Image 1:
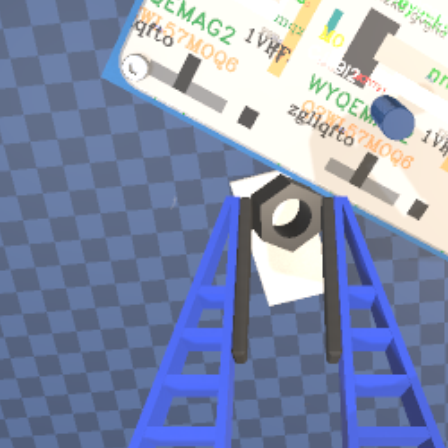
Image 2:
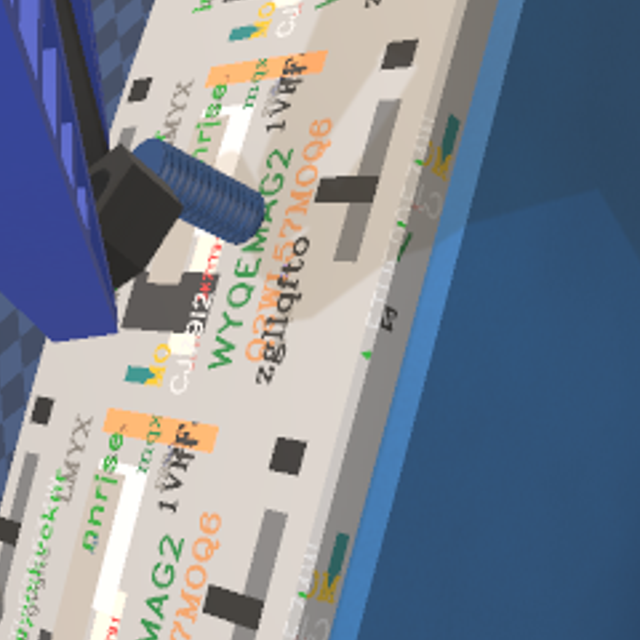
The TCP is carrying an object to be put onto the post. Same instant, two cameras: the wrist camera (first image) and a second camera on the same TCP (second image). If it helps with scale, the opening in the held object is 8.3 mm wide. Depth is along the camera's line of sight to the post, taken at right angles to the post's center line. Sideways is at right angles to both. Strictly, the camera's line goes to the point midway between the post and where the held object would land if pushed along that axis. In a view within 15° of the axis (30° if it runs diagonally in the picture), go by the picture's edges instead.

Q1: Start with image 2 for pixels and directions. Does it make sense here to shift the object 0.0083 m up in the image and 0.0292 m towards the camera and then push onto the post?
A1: No. That move goes the wrong way. Tilt the object's rear end 14° down in the image and 14° towards the camera, pivoting on its leading end. Shift the object 0.0083 m up in the image and 0.0292 m away from the camera. Then guide it straight on.
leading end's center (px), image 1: (280, 206)
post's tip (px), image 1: (398, 124)
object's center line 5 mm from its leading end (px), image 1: (289, 215)
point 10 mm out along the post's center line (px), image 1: (407, 134)
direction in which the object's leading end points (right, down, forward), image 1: [-0.34, -0.29, 0.89]
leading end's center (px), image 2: (131, 246)
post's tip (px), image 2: (142, 165)
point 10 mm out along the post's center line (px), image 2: (79, 134)
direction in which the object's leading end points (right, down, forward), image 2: [0.63, 0.47, 0.62]
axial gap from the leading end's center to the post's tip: 0.0160 m
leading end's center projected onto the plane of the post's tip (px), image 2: (246, 298)
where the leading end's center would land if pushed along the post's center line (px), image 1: (281, 183)
